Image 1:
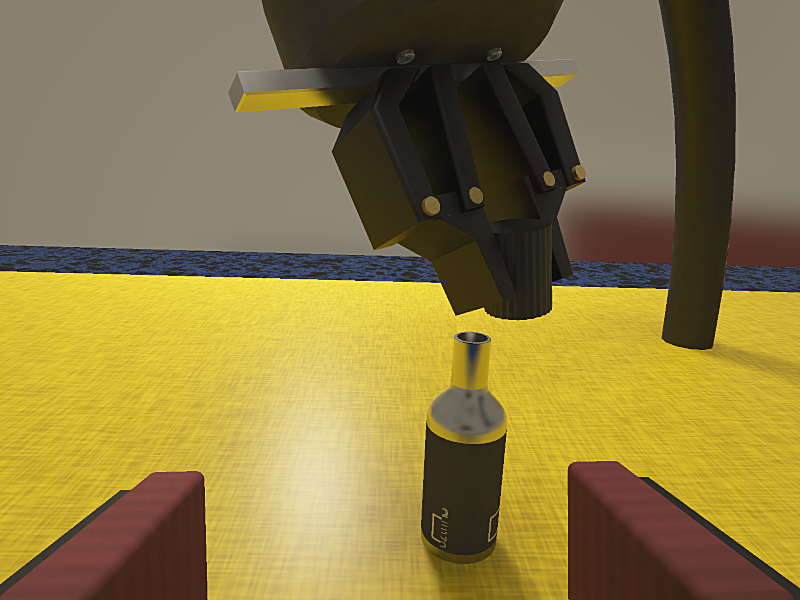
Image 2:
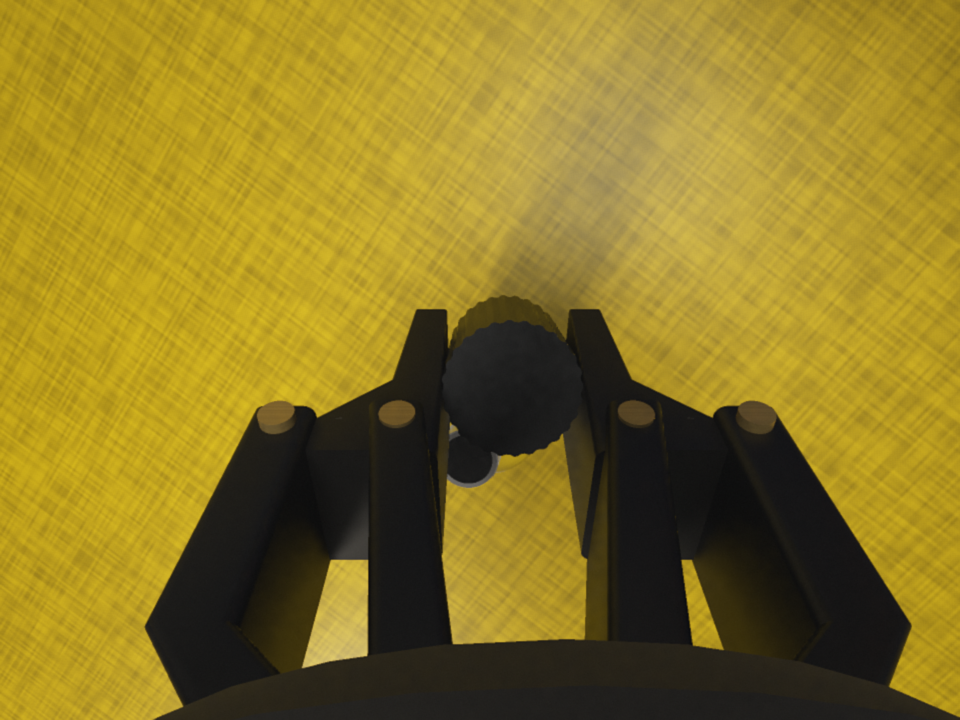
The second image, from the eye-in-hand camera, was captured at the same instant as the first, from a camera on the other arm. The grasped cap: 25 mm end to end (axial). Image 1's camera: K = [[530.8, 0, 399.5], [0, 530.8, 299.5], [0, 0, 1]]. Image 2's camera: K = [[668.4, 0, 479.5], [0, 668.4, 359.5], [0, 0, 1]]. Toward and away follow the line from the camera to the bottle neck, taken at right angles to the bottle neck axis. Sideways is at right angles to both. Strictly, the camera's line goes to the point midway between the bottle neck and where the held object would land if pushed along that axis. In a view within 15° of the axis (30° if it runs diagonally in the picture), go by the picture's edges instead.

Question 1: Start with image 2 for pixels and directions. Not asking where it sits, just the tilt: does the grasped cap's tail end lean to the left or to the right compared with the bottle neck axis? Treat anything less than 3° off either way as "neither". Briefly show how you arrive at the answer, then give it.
Leading end at (505, 351)
20 mm back along its center line: (510, 380)
If it were straight, that would be at (491, 377)
The difference has a component of 19.3 px to the right
At about 6.8 px/mm, that's 19.3 / 6.8 = 2.8 mm
Its tail end leans asin(2.8 / 20) = 8° that way, so its leading end points to the left
Answer: Right

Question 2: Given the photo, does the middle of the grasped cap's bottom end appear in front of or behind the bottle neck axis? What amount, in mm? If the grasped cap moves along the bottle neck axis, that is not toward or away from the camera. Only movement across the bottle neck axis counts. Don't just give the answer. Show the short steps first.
Image 2: leading end at (505, 351), bottle neck at (467, 459)
Image 1: leading end at (517, 308), bottle neck at (472, 337)
Let g be the gap along the axis, d the offset away from image 2's camera, and s the offset to the right in image 2
s ≈ -2.7 mm
In image 2 it looks -20.0 mm out along the axis: 0.38 g + 0.92 d + 0.02 s = -20.0
In image 1 it looks 9.8 mm out along the axis: 0.95 g + 0.3 d - 0.11 s = 9.8
Solving: g = 19.4 mm, d = -29.7 mm
Answer: In front, 29.7 mm
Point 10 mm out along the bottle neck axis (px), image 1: (474, 310)
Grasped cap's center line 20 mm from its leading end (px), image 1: (515, 242)
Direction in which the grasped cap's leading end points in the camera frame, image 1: [0.10, 0.94, 0.32]
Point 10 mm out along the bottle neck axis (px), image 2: (458, 476)
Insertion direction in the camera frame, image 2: [0.14, -0.20, 0.97]
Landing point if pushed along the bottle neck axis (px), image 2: (515, 333)
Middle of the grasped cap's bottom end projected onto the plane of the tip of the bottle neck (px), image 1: (512, 368)
